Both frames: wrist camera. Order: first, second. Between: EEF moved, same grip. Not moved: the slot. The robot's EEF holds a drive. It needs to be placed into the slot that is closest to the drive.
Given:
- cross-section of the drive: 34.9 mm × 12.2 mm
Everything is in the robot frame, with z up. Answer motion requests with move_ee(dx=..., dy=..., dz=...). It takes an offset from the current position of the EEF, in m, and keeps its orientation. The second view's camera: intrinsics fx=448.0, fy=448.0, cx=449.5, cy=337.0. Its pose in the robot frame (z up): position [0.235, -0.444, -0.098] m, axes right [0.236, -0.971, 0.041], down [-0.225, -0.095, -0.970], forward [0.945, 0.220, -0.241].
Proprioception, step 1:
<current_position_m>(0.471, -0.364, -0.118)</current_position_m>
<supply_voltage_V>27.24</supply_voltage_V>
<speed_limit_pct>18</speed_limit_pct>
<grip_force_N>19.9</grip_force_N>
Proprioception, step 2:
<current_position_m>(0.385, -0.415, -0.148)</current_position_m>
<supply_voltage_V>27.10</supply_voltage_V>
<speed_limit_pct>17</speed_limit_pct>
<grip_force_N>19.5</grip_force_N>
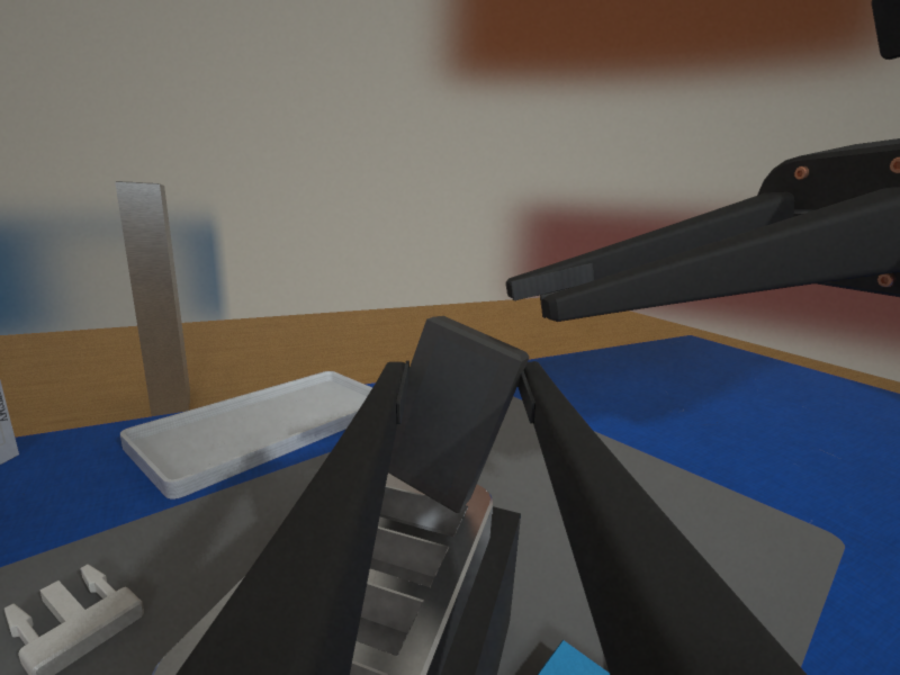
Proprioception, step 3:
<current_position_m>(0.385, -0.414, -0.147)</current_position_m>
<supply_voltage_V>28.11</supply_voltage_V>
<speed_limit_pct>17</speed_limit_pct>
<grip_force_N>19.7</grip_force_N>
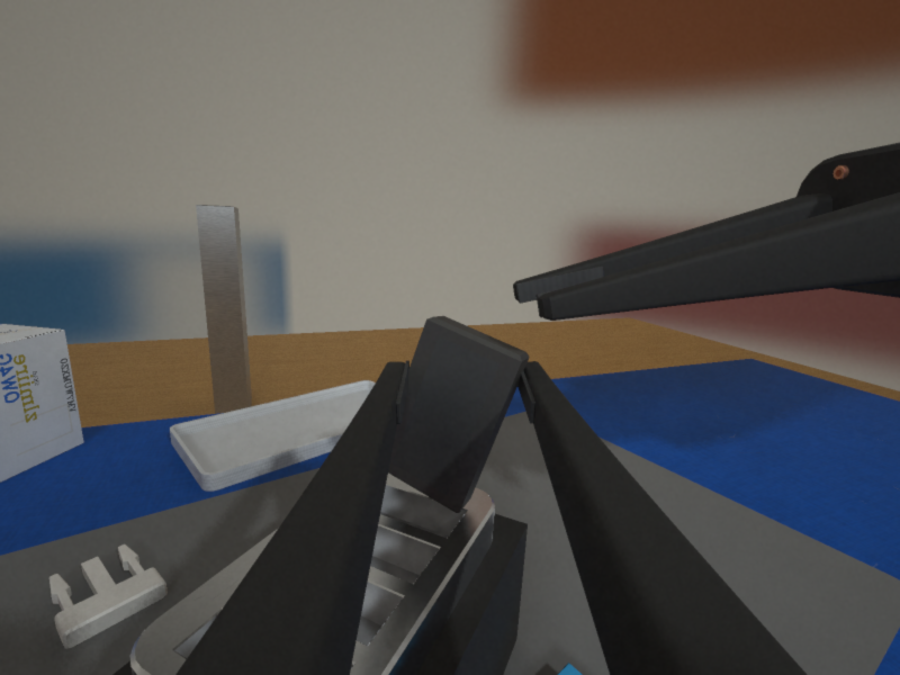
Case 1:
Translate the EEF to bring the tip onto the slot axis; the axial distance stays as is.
move_ee(dx=-0.004, dy=0.004, dz=0.000)
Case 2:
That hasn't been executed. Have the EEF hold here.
move_ee(dx=0.000, dy=0.000, dz=0.000)
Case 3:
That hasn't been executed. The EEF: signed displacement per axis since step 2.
(0.000, 0.001, 0.001)
